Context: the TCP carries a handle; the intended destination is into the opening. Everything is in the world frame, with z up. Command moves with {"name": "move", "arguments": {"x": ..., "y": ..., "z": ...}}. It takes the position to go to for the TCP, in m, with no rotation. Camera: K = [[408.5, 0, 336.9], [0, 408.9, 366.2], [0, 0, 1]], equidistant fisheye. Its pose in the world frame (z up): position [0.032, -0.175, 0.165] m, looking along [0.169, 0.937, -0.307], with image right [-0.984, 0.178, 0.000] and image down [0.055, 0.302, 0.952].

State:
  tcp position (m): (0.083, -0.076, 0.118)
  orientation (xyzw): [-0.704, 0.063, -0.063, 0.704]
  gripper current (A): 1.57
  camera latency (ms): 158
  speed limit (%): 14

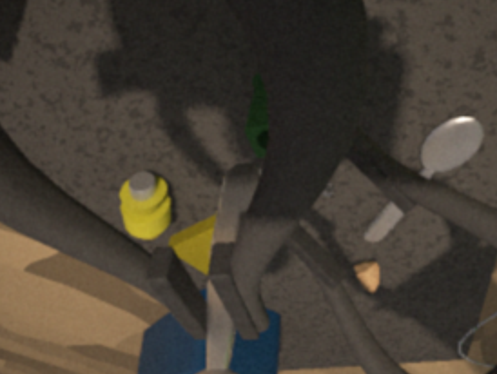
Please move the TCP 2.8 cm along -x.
{"name": "move", "arguments": {"x": 0.055, "y": -0.076, "z": 0.118}}
